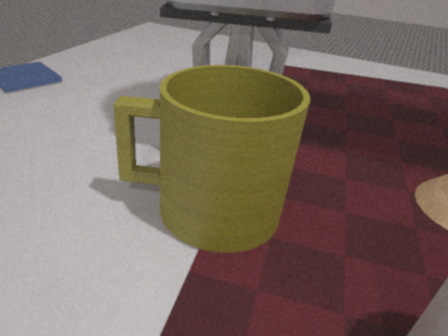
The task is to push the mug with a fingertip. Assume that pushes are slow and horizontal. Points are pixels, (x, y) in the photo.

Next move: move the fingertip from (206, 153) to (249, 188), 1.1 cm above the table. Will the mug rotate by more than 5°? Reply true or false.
true
